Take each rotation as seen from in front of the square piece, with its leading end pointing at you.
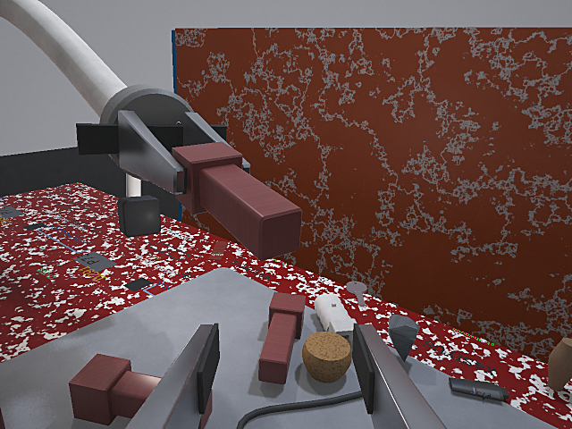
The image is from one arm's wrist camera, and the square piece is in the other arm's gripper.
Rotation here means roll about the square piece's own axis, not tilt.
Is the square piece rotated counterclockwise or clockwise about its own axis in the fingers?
Counterclockwise
